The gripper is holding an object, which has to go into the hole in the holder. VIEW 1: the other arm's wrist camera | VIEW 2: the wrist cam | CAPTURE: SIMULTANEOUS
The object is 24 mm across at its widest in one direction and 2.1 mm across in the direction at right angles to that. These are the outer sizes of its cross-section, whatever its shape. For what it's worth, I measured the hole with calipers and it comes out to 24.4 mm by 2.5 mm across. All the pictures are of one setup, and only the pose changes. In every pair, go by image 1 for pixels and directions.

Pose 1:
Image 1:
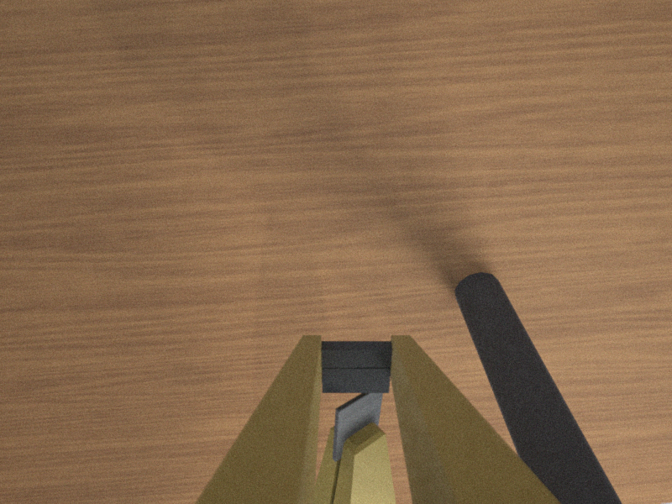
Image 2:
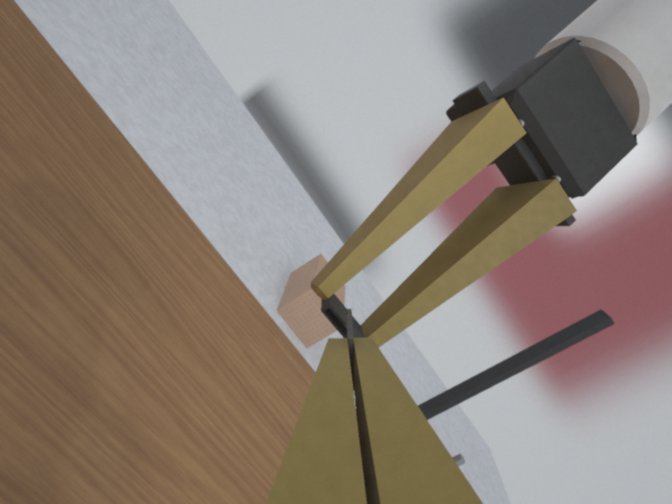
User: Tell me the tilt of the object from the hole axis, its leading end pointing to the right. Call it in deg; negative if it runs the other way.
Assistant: 3
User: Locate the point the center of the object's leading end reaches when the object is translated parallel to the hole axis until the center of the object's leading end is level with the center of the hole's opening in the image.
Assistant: (360, 391)

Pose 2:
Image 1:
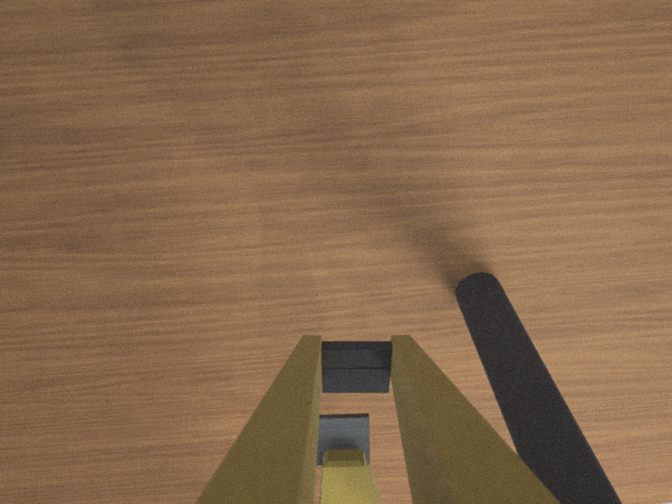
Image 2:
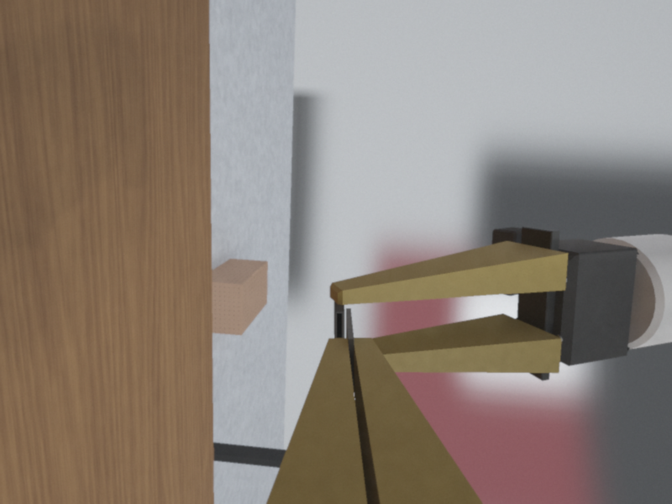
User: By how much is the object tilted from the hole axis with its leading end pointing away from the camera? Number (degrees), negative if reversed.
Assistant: -1
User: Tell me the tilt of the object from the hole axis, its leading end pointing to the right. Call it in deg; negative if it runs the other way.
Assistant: -3
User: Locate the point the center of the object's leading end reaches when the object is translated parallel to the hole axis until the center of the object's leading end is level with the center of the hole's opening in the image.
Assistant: (340, 396)

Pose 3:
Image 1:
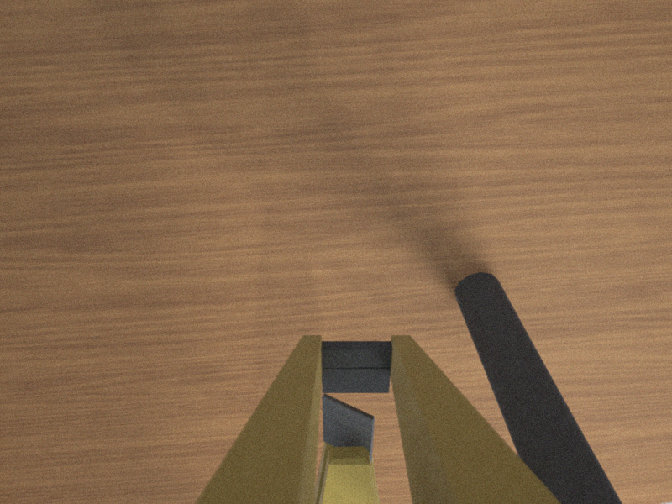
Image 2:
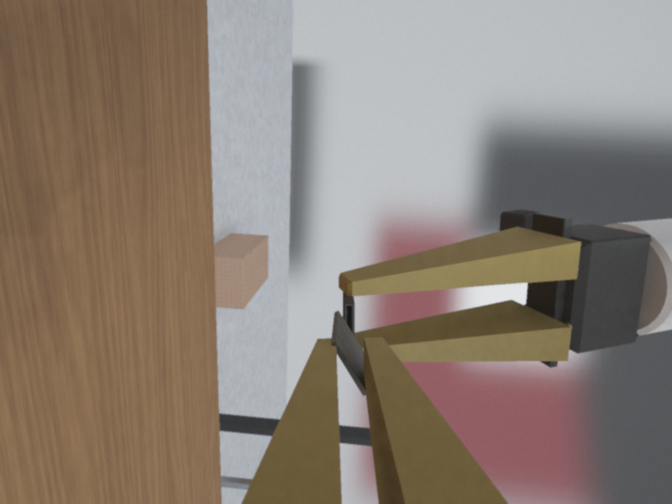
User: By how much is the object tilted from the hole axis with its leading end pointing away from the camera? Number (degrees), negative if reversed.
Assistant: -3
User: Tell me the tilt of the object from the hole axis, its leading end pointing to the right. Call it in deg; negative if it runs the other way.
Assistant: 0
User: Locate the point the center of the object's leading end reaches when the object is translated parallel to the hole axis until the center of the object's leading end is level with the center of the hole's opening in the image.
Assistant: (348, 388)

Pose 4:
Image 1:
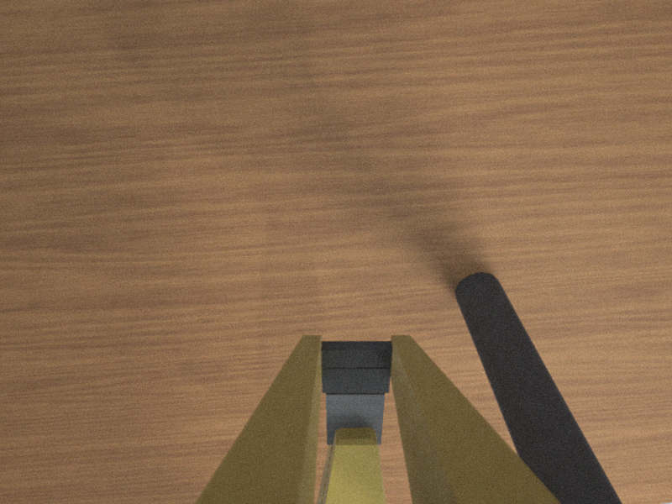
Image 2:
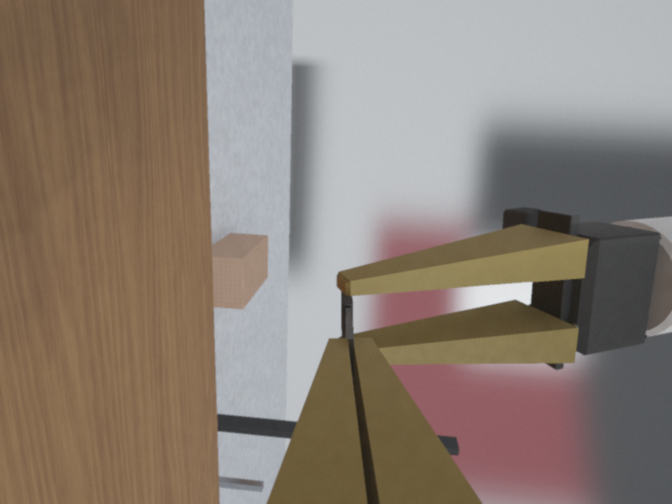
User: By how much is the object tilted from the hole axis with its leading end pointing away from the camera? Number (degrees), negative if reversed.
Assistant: 0
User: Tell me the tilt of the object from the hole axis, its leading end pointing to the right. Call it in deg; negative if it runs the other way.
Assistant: 0
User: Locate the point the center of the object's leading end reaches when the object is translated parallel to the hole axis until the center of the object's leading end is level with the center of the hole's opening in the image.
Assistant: (355, 389)

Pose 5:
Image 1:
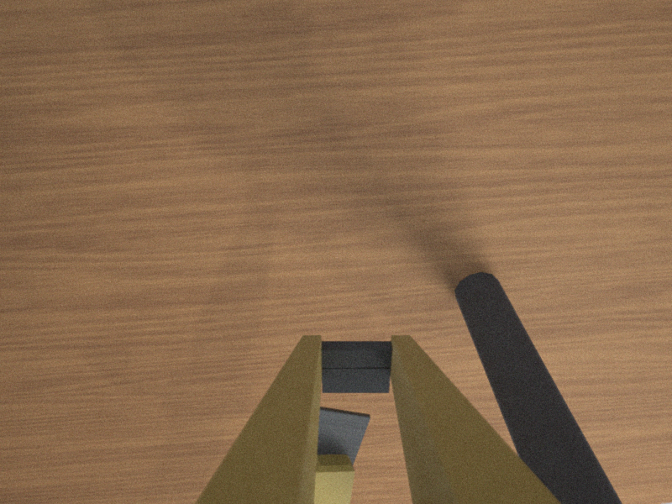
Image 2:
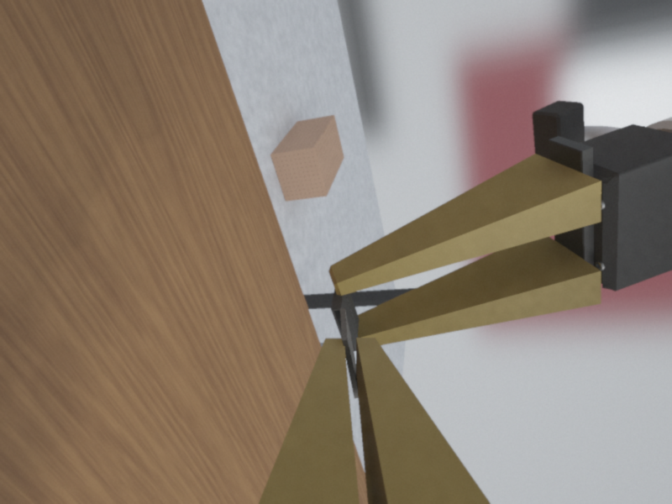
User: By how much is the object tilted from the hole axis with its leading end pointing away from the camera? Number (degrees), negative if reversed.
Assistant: 12
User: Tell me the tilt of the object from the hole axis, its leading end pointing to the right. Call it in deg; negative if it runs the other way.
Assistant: 15
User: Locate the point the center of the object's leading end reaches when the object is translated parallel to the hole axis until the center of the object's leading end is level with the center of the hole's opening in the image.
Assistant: (342, 396)

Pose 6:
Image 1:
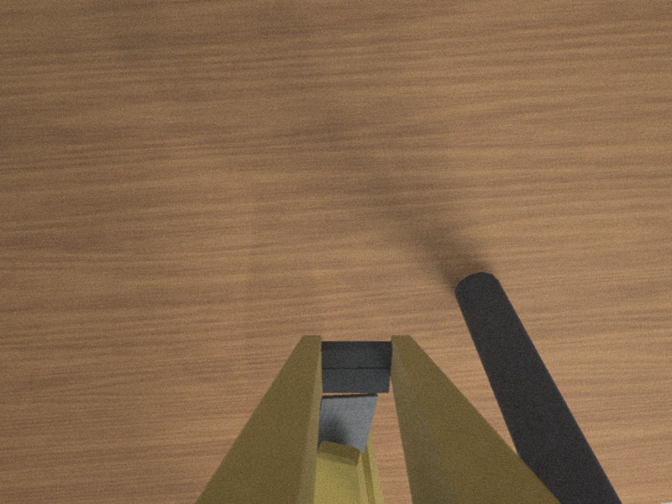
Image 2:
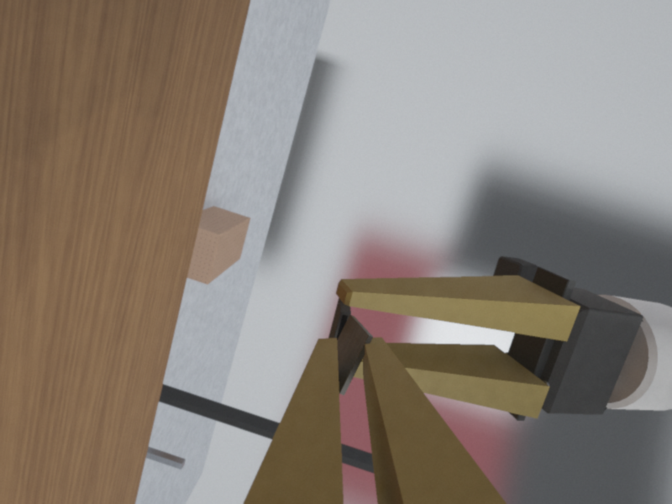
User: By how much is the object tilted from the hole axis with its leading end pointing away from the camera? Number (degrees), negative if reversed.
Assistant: 8
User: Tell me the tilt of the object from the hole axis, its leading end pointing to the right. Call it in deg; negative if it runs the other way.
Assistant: 9
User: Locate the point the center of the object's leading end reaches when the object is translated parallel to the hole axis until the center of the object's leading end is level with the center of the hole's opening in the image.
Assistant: (350, 388)
